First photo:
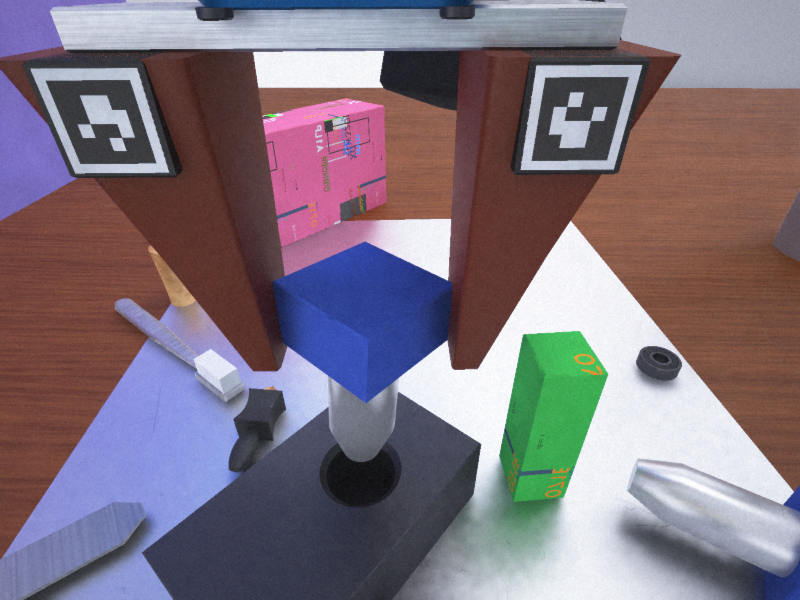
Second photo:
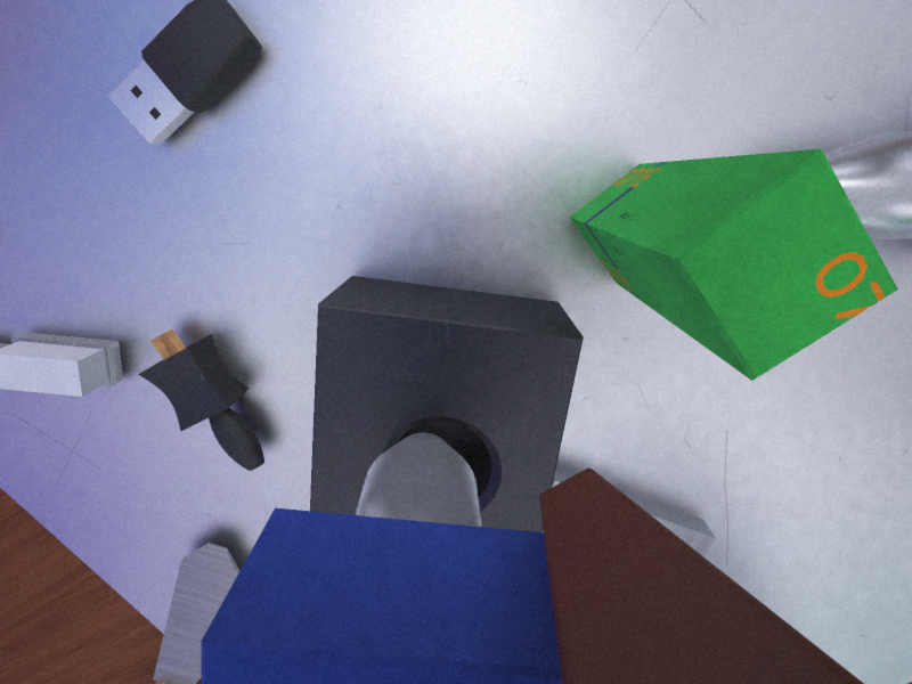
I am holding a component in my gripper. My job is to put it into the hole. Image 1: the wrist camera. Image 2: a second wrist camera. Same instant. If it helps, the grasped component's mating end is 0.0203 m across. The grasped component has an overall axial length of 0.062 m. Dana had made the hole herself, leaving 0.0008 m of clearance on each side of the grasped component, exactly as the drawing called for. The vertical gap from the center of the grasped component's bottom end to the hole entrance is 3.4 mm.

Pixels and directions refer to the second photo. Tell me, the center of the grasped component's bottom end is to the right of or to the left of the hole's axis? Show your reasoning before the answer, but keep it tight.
Tip at [423, 459], hole at [440, 472]
Gap along the axis ≈ 3.4 mm
Pushed straight in, it lands at [424, 451]
Its miss has a component of 18.7 px to the left
Scale that way ≈ 4.77 px/mm
Offset = 18.7 / 4.77 = 3.9 mm
=> left
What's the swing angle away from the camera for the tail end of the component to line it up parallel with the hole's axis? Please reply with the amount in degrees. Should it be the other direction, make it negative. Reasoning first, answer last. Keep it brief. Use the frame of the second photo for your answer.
If it were straight, the component would be seen about 31° from end-on
It's seen about 28° from end-on
Its tail end leans 31 - 28 = 3° nearer to the camera, so its tip points further from the camera
=> 3
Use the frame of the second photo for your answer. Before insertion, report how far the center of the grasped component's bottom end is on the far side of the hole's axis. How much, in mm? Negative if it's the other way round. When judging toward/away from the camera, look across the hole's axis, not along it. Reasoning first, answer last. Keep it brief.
The second photo: tip at [423, 459], hole at [440, 472]
The first photo: tip at [361, 446], hole at [360, 468]
Let g be the gap along the axis, d the offset away from the second photo's camera, and s the offset to the right in the second photo
s ≈ -3.9 mm
In the second photo it looks -2.1 mm out along the axis: 0.54 g + 0.84 d + 0.03 s = -2.1
In the first photo it looks 6.8 mm out along the axis: 0.57 g - 0.53 d - 0.63 s = 6.8
Solving: g = 3.4 mm, d = -4.5 mm
=> -4.5
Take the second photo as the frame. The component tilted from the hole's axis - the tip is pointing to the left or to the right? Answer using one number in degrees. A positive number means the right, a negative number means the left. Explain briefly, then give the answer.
Tip at [423, 459]
30 mm back along its center line: [415, 559]
If it were straight, that would be at [404, 568]
The difference has a component of 9.4 px to the right
At about 6.89 px/mm, that's 9.4 / 6.89 = 1.4 mm
Its tail end leans asin(1.4 / 30) = 3° that way, so its tip points to the left
=> -3
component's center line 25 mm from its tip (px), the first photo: [363, 390]
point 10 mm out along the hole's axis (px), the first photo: [358, 448]
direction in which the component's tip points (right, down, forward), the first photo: [-0.07, 0.83, 0.56]
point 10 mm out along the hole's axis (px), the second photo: [437, 500]
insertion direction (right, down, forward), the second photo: [0.03, -0.31, 0.95]
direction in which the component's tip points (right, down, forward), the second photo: [-0.03, -0.26, 0.97]
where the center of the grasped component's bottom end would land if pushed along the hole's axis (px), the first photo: [361, 452]
